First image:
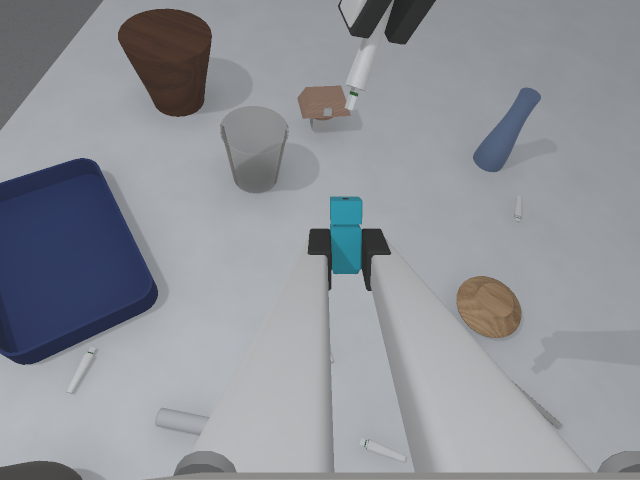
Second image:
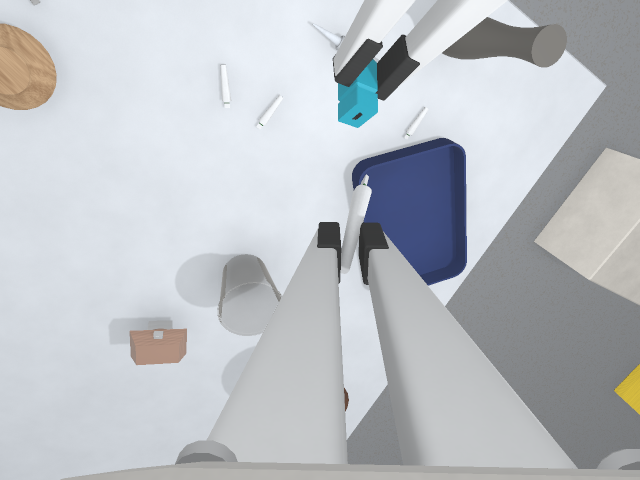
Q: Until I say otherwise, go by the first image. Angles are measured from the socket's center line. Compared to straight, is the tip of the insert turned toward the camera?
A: No
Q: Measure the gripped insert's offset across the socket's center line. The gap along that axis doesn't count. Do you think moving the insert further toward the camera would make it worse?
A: Yes
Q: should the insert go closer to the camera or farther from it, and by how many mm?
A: farther from the camera, 4.6 mm
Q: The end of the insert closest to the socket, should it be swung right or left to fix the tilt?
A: It should be swung right.
